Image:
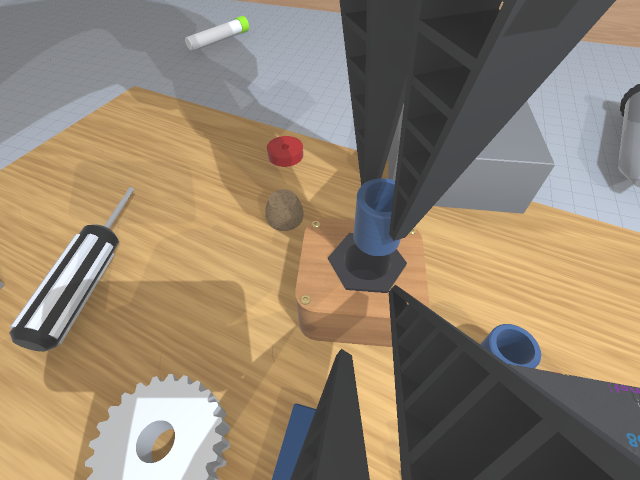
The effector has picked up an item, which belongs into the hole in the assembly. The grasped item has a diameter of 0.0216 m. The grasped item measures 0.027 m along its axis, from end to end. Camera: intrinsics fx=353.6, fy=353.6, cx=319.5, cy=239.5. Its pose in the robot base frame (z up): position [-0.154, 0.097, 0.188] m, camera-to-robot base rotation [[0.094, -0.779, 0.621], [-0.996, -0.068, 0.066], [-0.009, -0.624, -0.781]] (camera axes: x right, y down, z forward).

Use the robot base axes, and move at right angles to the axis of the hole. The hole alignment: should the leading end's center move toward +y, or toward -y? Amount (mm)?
+y, 2.7 mm
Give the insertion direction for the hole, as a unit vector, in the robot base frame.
[0.00, 0.00, -1.00]
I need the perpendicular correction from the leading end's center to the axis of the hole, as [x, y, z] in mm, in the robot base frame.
[-1.3, 2.7, 0.0]
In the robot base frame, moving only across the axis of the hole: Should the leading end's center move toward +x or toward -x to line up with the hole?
-x
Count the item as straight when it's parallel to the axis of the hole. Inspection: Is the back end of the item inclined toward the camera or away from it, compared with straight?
The back end is inclined 4° toward the camera.
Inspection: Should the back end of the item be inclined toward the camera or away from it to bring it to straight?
The back end should be inclined 4° away from the camera.
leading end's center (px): (376, 236)
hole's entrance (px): (367, 260)
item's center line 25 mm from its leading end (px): (383, 200)
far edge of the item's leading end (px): (379, 218)
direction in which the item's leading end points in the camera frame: [0.02, 0.57, 0.82]
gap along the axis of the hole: 17.4 mm
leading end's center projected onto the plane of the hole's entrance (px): (372, 258)
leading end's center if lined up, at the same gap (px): (370, 238)
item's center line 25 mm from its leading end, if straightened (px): (383, 197)
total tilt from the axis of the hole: 4°
